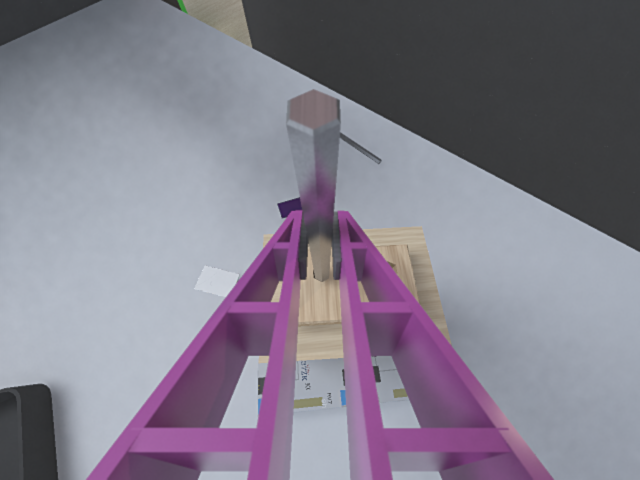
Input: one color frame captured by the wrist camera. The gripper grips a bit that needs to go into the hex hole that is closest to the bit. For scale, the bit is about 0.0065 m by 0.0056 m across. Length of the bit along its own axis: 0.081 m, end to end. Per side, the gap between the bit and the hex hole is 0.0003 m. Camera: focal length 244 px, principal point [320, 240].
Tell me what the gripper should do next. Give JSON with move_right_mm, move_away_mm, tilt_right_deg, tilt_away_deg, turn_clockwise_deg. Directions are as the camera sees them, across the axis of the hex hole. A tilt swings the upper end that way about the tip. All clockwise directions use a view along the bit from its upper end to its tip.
{"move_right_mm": -0.6, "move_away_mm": 0.6, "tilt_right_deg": 1, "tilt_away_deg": 3, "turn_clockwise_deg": -3}
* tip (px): [322, 274]
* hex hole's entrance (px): [320, 273]
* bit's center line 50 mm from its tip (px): [319, 226]
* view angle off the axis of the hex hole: 15.9°
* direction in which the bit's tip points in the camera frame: [0.02, 0.35, 0.94]
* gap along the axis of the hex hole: 0 mm
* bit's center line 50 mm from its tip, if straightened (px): [323, 214]
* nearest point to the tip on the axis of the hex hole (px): [320, 272]
